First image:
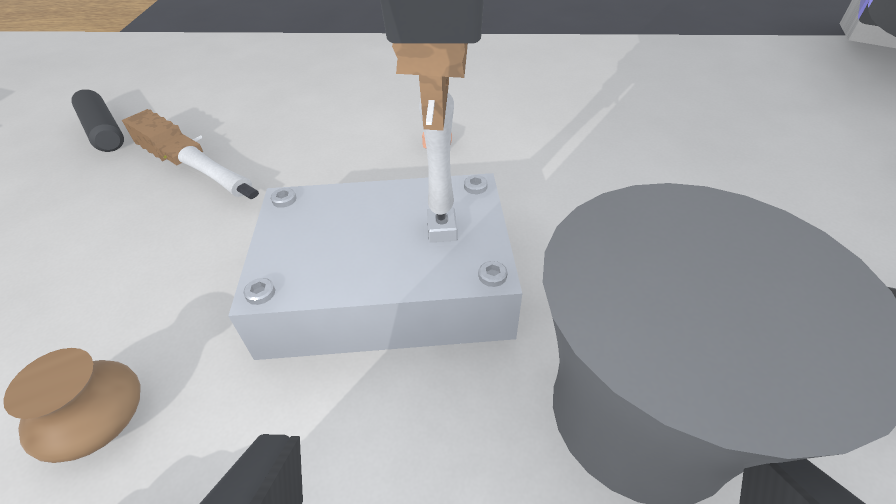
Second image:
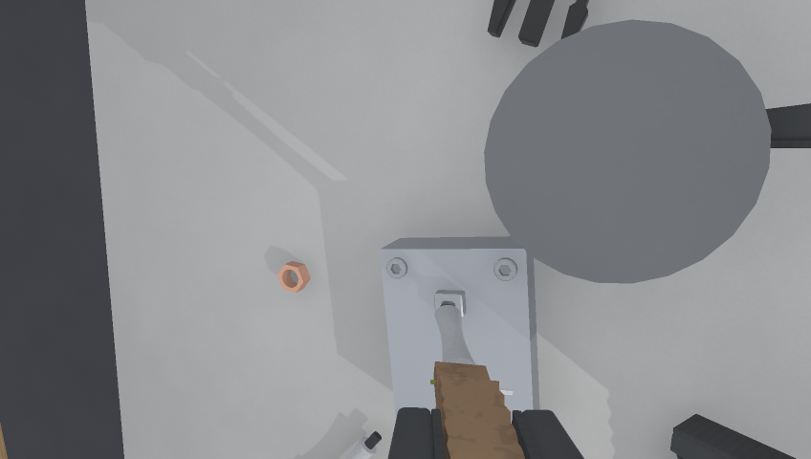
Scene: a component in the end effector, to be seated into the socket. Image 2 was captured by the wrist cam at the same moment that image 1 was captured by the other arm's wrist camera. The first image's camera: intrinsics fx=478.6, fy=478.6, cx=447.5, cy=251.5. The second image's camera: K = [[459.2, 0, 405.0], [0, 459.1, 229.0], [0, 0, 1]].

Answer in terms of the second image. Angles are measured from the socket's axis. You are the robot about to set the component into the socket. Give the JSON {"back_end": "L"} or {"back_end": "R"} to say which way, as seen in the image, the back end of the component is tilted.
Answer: {"back_end": "R"}
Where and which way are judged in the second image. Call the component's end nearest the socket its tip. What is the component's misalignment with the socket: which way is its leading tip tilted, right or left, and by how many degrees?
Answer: Left, 20.0 degrees
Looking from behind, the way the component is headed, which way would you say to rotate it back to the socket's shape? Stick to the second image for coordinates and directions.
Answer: Counterclockwise.
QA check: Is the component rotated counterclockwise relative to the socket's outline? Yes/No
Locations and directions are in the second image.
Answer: No
